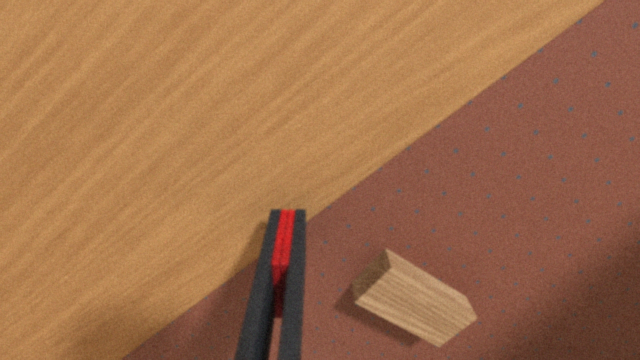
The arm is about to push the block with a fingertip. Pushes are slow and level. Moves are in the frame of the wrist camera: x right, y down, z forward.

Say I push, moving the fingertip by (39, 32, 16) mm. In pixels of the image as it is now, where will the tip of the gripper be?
(384, 301)

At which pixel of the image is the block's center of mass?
(413, 299)

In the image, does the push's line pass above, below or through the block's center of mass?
Below it

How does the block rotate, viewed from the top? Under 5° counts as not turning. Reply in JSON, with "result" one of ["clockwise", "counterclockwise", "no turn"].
{"result": "counterclockwise"}

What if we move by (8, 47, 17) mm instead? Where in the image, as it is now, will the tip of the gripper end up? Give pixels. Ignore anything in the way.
(312, 337)
